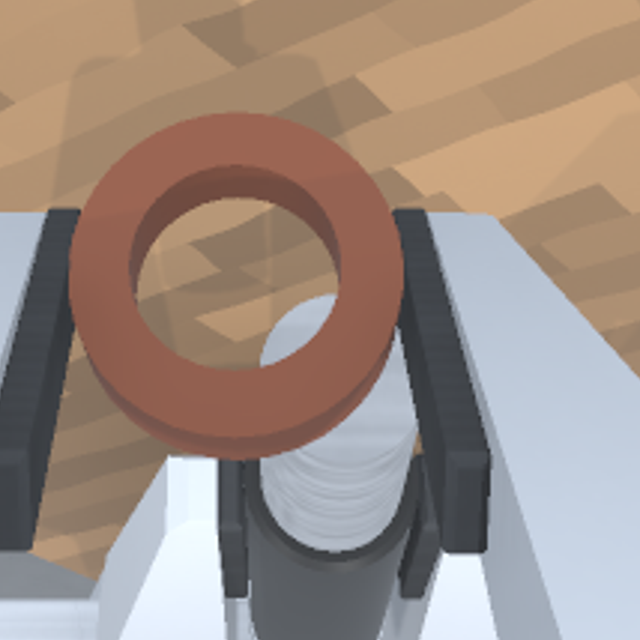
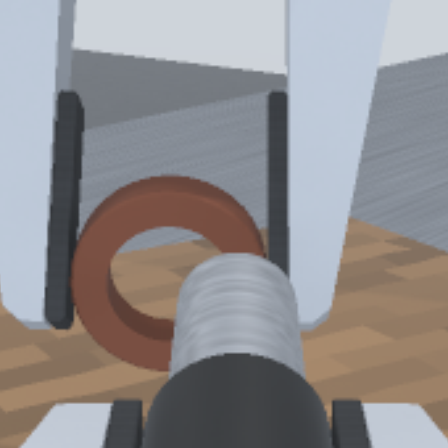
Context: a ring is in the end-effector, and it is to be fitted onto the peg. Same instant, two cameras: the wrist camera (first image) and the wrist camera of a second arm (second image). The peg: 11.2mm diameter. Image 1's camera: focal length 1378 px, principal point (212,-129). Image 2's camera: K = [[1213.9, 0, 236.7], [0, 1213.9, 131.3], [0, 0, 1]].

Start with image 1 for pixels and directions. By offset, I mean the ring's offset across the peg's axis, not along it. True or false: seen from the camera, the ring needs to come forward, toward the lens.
True

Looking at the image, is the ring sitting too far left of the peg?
Yes

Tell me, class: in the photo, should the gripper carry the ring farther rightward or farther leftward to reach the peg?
It should carry it farther rightward.
